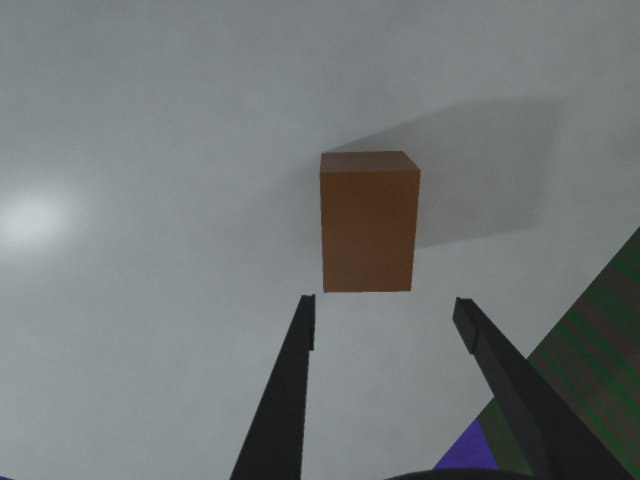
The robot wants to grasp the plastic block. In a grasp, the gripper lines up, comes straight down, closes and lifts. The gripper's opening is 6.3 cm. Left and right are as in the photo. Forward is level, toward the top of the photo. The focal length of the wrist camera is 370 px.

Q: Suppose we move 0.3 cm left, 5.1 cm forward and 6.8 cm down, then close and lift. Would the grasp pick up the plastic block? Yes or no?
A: Yes

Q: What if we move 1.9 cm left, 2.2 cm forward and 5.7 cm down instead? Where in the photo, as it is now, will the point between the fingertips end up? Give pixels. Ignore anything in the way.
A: [340, 217]

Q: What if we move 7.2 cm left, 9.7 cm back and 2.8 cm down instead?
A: [254, 407]

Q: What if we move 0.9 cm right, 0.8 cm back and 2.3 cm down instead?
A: [394, 293]

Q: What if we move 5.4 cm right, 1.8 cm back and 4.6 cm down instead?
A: [463, 287]

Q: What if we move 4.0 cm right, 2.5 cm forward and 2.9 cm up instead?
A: [513, 296]

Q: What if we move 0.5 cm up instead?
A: [386, 313]

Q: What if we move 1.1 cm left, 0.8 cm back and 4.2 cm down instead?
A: [354, 275]
